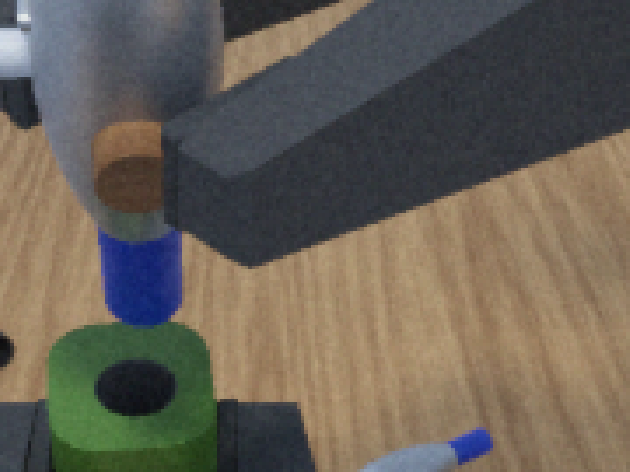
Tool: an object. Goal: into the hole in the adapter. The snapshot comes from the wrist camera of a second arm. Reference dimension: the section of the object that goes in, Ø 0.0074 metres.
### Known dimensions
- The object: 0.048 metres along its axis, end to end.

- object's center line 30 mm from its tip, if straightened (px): (128, 9)
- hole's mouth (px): (136, 387)
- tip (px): (144, 297)
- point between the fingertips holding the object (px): (86, 130)
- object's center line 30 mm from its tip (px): (126, 57)
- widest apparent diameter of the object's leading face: 79 px
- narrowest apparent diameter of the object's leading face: 62 px
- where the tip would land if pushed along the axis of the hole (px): (149, 380)
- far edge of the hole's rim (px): (134, 359)

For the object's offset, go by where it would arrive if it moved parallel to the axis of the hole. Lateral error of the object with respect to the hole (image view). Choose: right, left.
Right

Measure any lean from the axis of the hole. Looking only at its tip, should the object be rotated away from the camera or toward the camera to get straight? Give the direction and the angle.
Toward the camera, 11°
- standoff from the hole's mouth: 10.9 mm
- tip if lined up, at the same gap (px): (130, 303)
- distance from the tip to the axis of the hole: 1.6 mm
